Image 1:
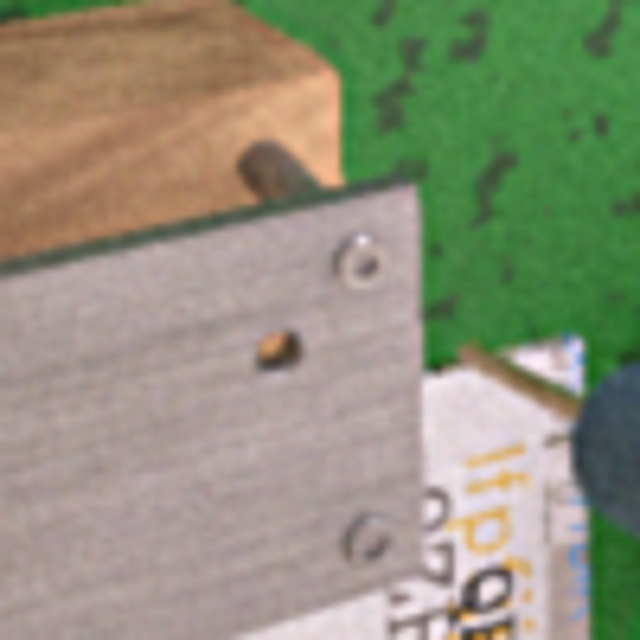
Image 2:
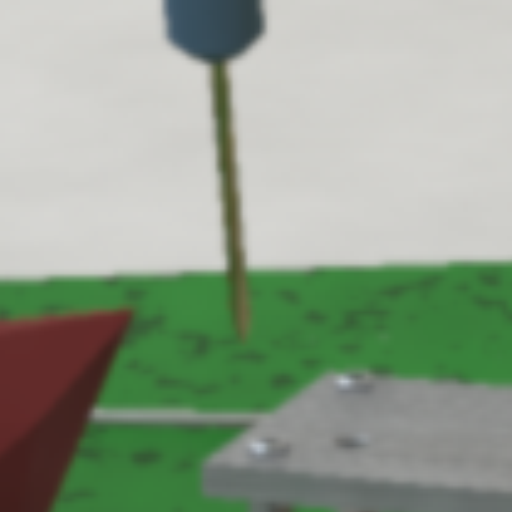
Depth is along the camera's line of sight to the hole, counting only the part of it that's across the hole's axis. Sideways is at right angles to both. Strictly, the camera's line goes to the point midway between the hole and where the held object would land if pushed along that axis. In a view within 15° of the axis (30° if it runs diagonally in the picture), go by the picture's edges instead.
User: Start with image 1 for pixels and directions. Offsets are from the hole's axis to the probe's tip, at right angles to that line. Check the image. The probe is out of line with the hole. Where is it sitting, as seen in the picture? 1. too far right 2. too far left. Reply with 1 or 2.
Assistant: 1

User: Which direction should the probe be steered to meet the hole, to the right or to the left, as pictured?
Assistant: It should be steered to the left.

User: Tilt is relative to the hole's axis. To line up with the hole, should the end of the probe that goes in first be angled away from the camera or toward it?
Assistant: toward

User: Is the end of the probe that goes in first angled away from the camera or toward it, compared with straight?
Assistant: away

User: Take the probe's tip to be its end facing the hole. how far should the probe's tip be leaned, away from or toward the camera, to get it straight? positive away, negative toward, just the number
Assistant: -15°
